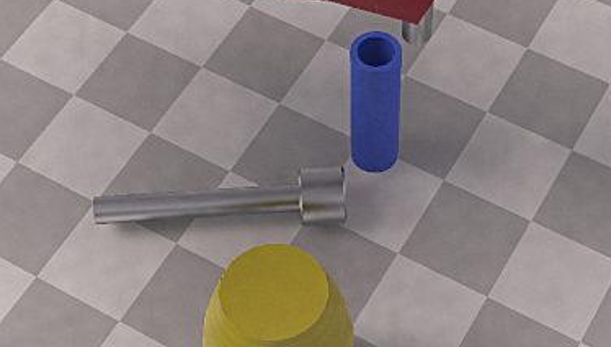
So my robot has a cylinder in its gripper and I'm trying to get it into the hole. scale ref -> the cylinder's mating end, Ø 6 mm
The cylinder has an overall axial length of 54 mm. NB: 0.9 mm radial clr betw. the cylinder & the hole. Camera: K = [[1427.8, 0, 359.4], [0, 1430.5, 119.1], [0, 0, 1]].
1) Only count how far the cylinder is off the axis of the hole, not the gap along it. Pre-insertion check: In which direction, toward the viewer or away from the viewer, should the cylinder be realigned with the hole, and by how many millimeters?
Away from the viewer, 1.2 mm
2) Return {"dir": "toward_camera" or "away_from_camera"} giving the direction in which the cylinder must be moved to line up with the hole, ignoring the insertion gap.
{"dir": "away_from_camera"}
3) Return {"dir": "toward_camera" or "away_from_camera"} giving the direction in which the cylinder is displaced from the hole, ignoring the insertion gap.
{"dir": "toward_camera"}
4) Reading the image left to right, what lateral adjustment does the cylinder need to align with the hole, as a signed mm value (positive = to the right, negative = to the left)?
-8.1 mm
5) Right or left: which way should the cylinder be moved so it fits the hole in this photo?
left
